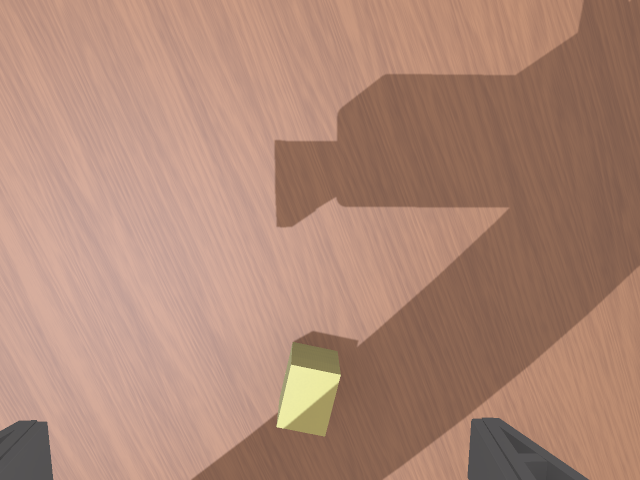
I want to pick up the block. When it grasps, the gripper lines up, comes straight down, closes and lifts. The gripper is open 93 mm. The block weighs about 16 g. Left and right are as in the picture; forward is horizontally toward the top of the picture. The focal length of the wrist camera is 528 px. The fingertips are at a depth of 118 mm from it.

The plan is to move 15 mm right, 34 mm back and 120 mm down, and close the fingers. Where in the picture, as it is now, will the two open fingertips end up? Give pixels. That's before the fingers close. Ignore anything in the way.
(216, 362) and (419, 361)

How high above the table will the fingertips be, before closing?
14 mm

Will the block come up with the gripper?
Yes

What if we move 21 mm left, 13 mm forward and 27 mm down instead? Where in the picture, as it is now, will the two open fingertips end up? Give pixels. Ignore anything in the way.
(16, 347) and (365, 346)
